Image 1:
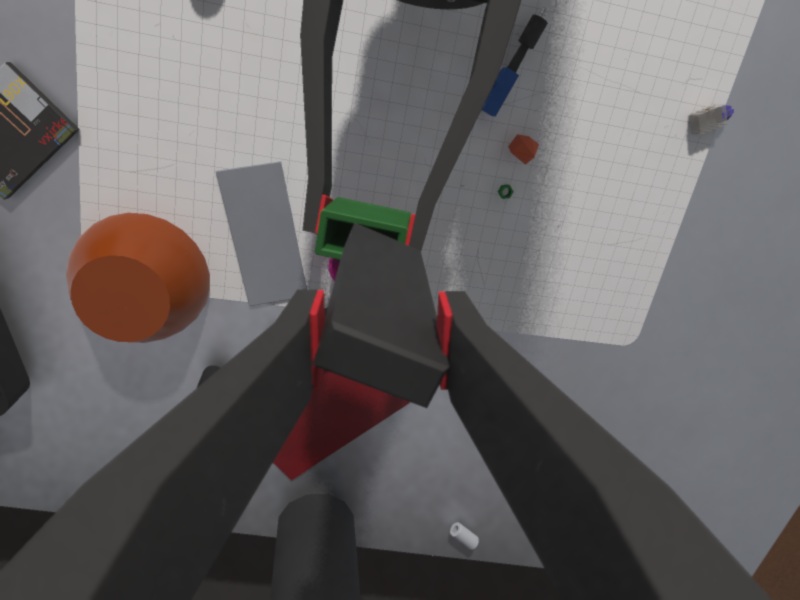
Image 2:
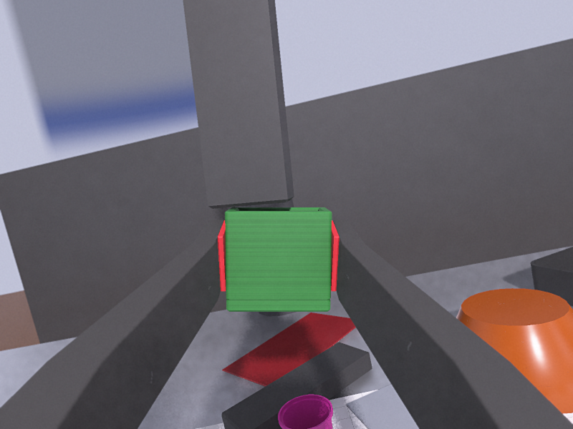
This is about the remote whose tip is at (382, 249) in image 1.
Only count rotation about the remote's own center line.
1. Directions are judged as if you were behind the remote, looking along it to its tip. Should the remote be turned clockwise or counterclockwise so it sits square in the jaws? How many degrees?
counterclockwise, 23 degrees
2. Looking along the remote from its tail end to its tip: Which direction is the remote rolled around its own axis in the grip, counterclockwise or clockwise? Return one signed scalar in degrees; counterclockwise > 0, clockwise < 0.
-23
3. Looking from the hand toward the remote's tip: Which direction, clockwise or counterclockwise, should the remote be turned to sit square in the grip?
counterclockwise
